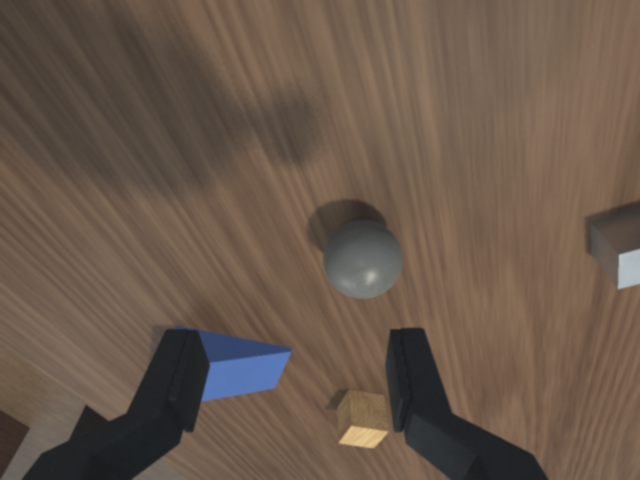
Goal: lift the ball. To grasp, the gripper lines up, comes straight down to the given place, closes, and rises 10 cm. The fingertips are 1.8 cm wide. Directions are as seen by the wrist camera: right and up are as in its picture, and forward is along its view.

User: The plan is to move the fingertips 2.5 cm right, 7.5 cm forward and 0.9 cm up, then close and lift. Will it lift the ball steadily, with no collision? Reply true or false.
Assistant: false
